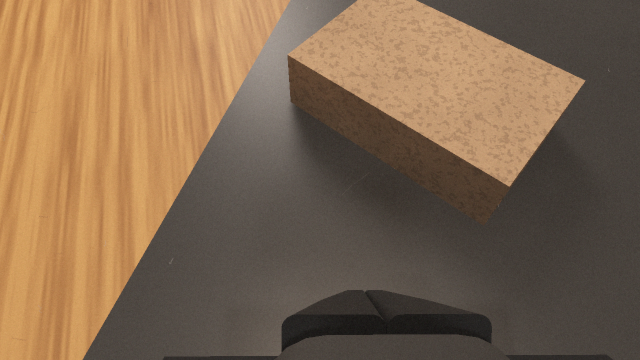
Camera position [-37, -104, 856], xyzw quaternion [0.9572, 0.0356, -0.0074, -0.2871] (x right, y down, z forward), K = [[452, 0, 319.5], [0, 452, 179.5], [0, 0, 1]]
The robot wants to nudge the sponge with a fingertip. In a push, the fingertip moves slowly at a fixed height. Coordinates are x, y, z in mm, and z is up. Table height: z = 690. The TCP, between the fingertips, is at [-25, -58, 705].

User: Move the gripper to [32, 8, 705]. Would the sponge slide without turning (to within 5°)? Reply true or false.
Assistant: false
